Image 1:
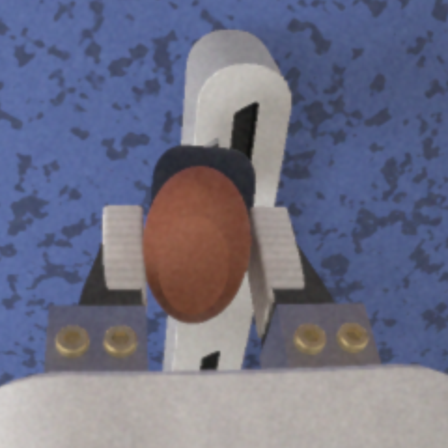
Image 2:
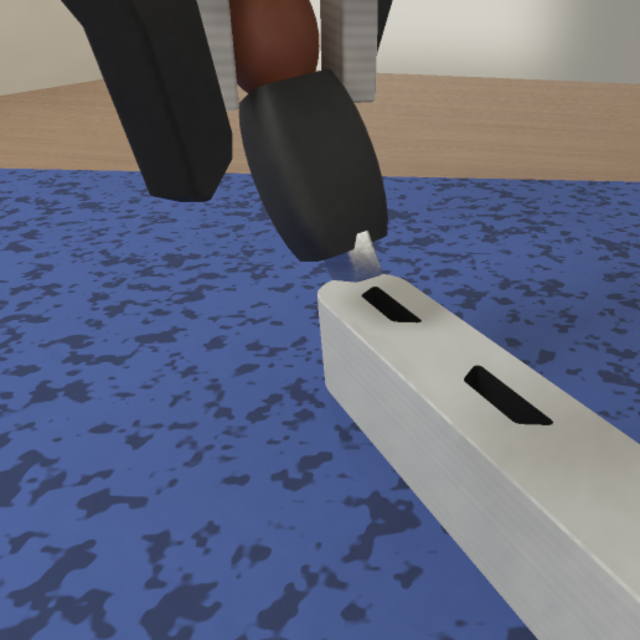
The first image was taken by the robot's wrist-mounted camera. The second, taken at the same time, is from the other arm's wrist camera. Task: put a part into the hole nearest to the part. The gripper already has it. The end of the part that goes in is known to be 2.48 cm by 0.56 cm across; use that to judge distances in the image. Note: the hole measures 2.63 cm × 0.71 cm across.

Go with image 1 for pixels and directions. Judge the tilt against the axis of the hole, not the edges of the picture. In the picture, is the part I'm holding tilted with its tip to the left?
No

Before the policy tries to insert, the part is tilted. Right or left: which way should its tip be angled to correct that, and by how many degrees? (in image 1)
Left, 3 degrees

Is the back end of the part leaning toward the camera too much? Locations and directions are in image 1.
Yes

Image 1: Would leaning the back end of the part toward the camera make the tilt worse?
Yes

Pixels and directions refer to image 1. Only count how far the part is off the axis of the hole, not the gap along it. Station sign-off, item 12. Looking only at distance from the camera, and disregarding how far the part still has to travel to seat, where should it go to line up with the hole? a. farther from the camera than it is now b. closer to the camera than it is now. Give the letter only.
b

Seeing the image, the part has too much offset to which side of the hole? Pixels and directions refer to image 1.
The left

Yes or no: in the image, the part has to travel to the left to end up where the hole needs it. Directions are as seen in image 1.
No

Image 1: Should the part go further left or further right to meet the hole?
right
